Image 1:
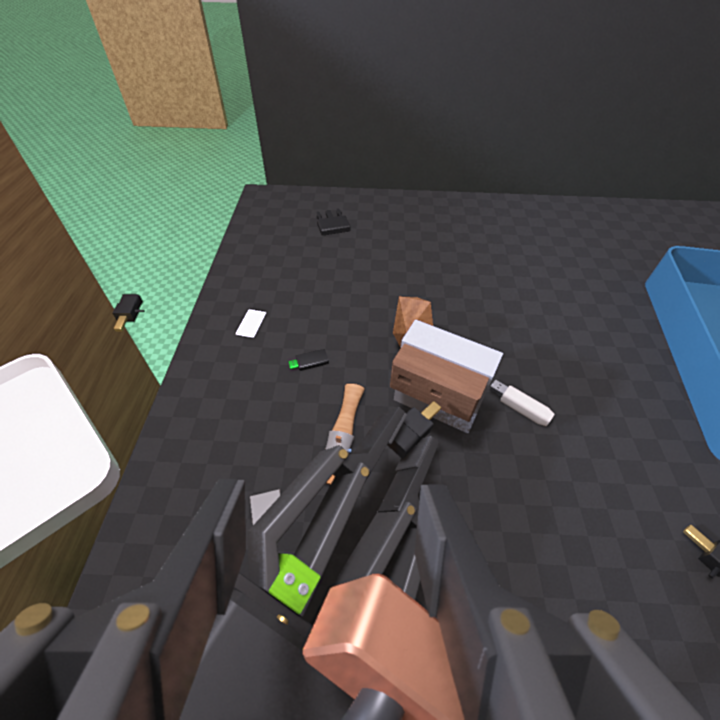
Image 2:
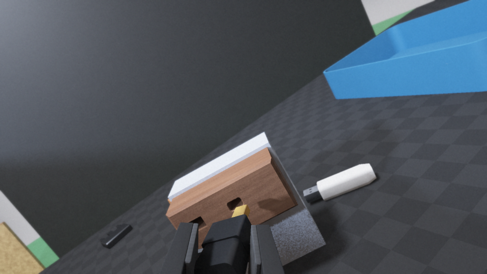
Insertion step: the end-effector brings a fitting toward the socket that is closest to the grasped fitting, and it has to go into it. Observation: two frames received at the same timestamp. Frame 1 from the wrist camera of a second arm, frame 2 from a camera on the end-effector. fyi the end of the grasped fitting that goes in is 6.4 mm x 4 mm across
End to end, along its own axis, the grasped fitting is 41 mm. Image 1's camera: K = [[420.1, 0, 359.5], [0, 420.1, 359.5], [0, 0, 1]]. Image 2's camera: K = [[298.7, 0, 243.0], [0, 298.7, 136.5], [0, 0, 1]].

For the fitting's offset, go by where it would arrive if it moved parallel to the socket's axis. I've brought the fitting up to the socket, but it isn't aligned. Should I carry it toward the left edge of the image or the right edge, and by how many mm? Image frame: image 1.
The left edge, 4.0 mm

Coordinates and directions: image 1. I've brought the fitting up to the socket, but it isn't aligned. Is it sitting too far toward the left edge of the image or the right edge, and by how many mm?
The right edge, 4.0 mm

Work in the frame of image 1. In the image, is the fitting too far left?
No

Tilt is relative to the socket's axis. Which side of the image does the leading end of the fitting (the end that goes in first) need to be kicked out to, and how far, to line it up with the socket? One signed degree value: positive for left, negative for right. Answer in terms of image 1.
16°

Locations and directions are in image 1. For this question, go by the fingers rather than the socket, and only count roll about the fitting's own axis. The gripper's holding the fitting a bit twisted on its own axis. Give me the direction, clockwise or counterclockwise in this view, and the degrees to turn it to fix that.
Clockwise, 30°

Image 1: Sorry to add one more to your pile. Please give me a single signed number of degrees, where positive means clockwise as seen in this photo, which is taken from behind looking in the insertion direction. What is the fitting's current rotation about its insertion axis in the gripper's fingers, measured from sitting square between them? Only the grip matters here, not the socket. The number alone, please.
-30
